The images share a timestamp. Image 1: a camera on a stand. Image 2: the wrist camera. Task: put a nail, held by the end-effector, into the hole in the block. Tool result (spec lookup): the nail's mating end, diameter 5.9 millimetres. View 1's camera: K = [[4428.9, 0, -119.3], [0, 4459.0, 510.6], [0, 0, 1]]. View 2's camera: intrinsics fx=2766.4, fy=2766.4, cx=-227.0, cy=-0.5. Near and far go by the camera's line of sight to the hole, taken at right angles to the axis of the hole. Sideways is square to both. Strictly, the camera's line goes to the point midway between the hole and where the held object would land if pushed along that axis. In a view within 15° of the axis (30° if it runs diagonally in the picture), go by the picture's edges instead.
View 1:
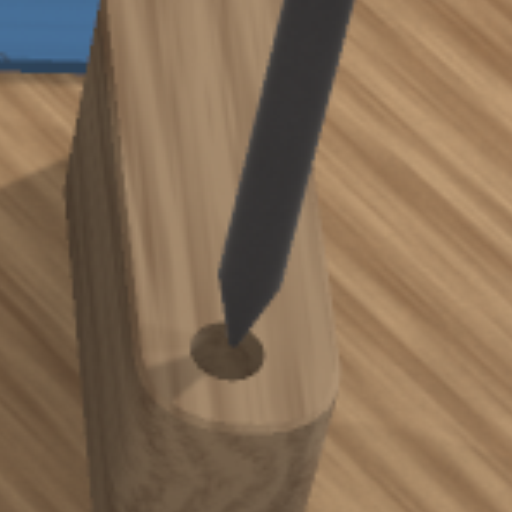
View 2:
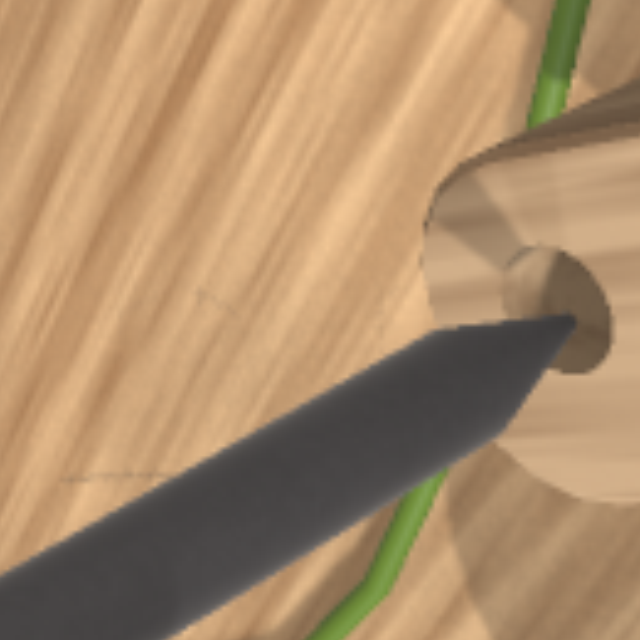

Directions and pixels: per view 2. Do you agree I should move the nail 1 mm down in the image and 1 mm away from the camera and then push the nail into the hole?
No. That move goes the wrong way. Tilt the nail's back end 2 degrees away from the camera, pivoting on its tip. Shift the nail 1 mm up in the image and 1 mm away from the camera. Then slide it straight in.
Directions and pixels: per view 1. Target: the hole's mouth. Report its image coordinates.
[227, 351]
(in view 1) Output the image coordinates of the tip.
[233, 343]
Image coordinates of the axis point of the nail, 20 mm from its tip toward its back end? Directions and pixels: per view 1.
[271, 189]
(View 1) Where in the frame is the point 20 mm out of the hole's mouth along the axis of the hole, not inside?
[263, 203]
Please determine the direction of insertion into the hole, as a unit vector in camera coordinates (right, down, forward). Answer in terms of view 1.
[-0.10, 0.62, 0.78]
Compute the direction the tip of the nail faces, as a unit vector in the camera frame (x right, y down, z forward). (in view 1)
[-0.11, 0.65, 0.75]
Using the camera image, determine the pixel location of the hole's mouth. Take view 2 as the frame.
[555, 309]
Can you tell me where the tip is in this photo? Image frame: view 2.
[569, 321]
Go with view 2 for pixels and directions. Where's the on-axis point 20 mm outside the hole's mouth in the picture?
[283, 455]
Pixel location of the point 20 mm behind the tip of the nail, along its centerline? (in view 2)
[312, 473]
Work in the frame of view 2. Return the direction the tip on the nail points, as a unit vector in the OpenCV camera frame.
[0.76, -0.28, 0.58]
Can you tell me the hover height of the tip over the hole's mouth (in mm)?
0
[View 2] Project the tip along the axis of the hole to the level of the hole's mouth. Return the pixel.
[572, 320]
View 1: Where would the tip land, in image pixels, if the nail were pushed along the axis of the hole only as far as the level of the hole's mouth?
[233, 345]
